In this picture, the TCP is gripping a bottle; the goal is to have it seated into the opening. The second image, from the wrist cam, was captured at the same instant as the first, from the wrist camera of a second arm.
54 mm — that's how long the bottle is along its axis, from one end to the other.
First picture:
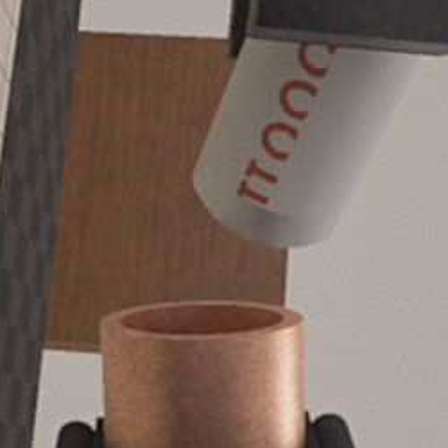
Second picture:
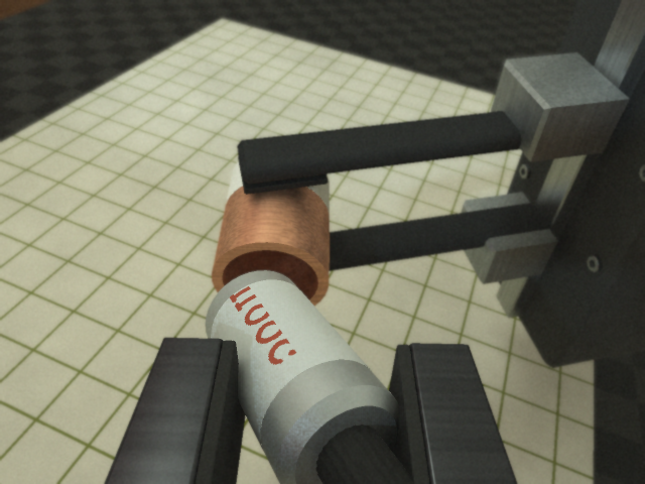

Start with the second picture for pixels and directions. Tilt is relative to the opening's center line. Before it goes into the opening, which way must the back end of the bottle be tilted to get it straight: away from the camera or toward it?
The back end must be tilted 25° away from the camera.
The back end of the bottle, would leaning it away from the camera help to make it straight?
Yes
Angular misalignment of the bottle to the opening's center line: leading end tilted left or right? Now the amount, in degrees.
left, 23°
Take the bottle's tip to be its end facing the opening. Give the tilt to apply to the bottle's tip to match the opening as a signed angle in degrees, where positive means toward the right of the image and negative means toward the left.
+23°
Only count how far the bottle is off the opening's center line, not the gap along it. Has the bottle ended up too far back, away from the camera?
No
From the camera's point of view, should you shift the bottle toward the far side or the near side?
The far side
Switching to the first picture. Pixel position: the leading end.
[258, 210]
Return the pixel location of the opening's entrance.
[201, 318]
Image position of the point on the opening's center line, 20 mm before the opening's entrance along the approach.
[198, 173]
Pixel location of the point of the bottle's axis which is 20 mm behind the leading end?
[315, 84]
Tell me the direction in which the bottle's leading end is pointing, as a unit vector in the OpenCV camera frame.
[-0.32, 0.77, 0.55]
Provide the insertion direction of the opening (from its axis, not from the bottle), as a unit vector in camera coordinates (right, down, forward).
[0.03, 0.99, 0.13]
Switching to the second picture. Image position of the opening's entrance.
[270, 282]
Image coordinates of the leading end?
[251, 311]
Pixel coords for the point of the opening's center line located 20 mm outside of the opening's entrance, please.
[262, 356]
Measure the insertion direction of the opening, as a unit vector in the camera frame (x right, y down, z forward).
[0.01, -0.73, 0.69]
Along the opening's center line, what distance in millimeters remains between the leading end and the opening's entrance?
14.5 mm
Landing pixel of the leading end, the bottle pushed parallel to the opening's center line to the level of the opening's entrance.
[258, 259]
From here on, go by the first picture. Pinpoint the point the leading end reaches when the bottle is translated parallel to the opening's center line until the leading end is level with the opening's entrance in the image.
[260, 313]
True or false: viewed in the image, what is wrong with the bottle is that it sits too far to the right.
True
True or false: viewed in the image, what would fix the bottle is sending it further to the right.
False
